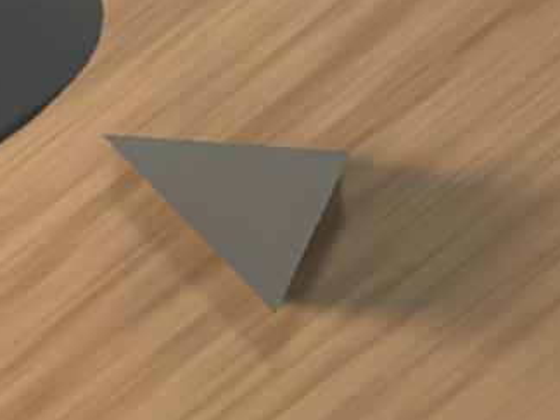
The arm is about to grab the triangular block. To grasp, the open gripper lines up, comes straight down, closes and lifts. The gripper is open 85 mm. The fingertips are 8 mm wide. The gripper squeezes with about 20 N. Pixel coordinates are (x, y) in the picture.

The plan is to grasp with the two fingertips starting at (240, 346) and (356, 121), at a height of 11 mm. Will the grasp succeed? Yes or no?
Yes
